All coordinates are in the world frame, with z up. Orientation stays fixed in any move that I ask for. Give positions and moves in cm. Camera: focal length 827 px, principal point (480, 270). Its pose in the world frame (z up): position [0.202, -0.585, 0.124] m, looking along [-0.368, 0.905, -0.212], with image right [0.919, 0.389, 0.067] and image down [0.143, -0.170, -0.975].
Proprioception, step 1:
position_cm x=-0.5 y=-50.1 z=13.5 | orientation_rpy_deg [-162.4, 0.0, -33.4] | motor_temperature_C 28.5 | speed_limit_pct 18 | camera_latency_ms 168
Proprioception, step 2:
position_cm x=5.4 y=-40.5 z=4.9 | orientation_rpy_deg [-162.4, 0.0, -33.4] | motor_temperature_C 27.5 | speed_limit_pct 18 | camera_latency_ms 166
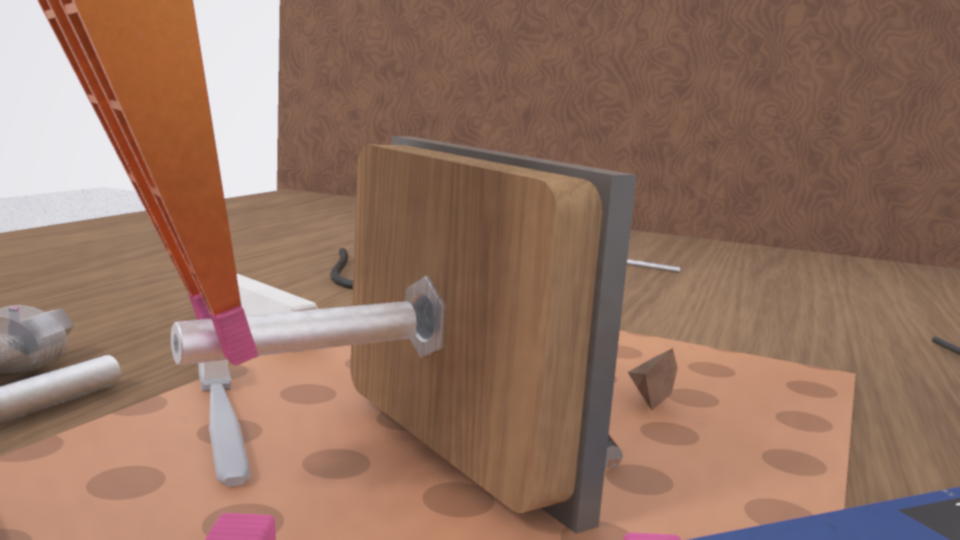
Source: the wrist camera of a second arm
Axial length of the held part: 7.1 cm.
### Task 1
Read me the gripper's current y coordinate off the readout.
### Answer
-40.5

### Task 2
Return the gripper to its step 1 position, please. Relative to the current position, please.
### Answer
x=-5.9 y=-9.6 z=8.6
